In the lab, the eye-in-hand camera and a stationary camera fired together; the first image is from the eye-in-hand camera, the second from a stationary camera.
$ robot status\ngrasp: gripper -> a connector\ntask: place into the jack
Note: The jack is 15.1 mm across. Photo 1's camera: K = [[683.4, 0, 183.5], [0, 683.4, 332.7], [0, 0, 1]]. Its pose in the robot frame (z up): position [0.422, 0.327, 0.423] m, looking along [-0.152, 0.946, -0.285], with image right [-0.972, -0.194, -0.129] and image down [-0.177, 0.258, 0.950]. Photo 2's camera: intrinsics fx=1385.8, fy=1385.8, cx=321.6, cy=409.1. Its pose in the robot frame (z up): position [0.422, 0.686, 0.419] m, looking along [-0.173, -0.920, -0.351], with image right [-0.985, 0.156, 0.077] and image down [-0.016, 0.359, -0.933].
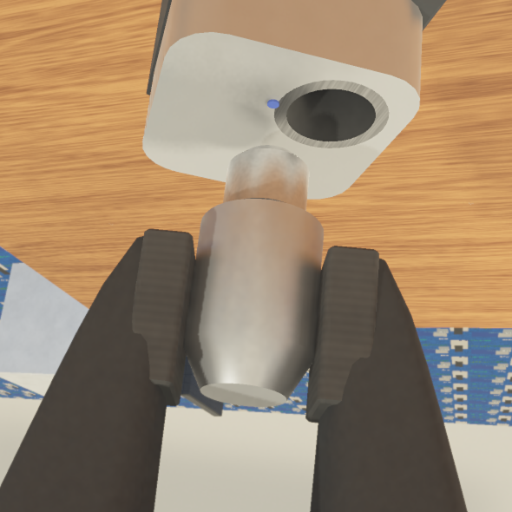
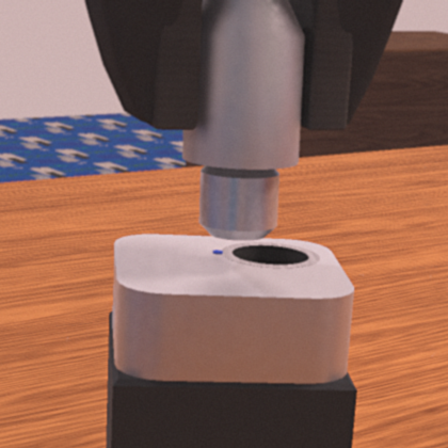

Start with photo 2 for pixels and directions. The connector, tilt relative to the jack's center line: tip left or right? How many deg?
Right, 1.2°
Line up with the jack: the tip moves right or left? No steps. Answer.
Right
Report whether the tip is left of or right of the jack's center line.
Left
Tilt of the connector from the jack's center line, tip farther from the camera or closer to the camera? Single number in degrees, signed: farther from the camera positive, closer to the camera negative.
-2.1
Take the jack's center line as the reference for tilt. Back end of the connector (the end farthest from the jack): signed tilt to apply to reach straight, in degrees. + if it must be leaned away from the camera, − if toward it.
-2.1°
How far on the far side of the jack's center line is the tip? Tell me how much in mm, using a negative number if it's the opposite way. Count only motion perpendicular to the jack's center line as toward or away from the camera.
-10
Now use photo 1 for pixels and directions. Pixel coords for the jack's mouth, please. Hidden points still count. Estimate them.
[330, 116]
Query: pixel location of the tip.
[269, 161]
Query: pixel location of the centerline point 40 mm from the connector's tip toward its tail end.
[245, 373]
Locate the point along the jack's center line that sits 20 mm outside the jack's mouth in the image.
[322, 221]
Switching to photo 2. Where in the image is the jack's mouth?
[270, 255]
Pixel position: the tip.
[237, 235]
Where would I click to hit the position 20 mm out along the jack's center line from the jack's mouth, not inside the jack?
[277, 152]
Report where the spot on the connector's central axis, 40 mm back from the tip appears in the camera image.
[245, 13]
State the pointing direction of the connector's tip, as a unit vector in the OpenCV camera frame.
[-0.06, 0.95, 0.32]
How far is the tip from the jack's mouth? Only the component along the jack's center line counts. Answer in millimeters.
6 mm
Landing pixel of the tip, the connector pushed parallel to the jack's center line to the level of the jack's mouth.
[236, 265]
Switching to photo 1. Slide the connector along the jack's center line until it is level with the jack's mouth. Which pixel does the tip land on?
[272, 133]
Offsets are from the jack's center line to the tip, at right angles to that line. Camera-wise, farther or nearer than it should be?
Farther
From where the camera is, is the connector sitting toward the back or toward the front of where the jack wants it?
back
